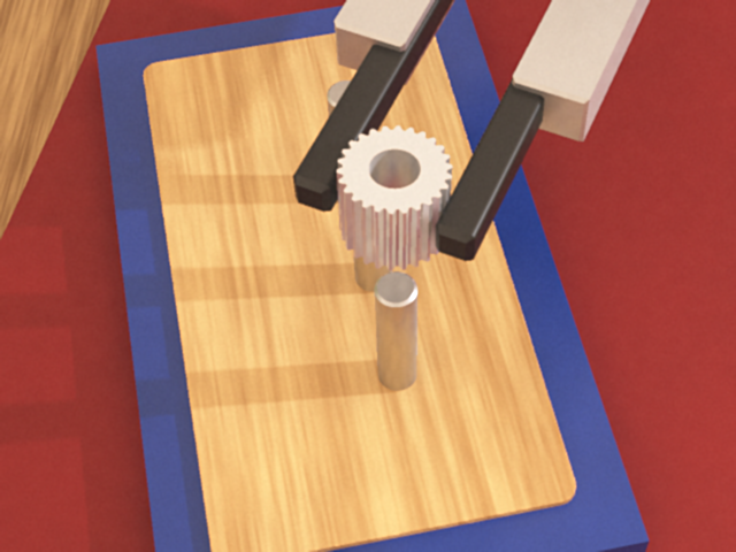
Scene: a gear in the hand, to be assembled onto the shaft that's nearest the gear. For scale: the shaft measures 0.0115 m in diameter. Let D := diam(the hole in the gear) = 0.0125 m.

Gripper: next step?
It's lined up and straight, so guide it straight on.
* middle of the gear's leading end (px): (394, 226)
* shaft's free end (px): (395, 287)
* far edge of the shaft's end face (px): (395, 272)
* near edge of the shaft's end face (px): (396, 303)
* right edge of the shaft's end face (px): (414, 287)
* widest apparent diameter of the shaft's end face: 37 px
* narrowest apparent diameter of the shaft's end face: 31 px
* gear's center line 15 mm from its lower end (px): (394, 188)
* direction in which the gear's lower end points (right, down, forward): [0.01, 0.59, 0.81]
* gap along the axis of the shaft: 28 mm
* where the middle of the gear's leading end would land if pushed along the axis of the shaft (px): (395, 288)
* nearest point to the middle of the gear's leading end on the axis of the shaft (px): (394, 225)
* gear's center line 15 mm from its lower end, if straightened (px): (393, 189)
